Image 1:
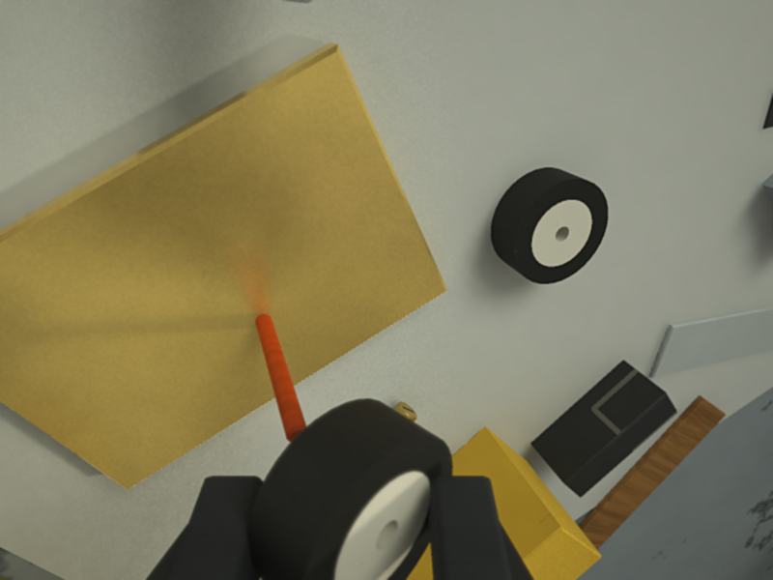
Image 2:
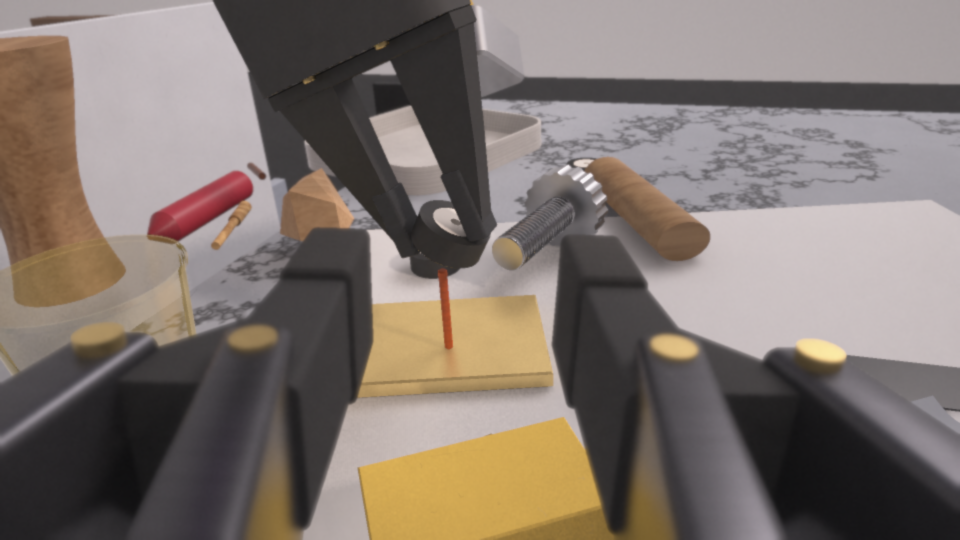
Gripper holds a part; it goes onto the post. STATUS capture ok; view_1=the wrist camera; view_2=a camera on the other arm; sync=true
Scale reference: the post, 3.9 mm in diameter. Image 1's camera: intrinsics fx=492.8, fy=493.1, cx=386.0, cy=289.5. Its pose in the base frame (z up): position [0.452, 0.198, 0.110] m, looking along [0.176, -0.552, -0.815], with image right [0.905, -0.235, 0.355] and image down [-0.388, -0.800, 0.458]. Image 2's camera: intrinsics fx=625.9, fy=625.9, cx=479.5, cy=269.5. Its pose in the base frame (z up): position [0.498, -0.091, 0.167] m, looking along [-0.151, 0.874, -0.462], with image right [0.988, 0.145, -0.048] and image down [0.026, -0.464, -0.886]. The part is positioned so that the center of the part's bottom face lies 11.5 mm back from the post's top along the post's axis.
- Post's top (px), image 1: (297, 436)
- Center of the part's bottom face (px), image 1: (329, 485)
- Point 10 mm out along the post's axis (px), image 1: (311, 481)
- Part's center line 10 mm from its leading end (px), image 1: (375, 524)
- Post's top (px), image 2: (442, 270)
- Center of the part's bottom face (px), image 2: (445, 246)
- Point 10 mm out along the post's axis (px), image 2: (440, 248)
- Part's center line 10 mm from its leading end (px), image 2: (453, 226)
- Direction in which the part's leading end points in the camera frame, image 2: [-0.37, 0.76, 0.54]
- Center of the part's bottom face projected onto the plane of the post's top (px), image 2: (447, 271)
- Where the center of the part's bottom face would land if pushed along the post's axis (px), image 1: (312, 433)
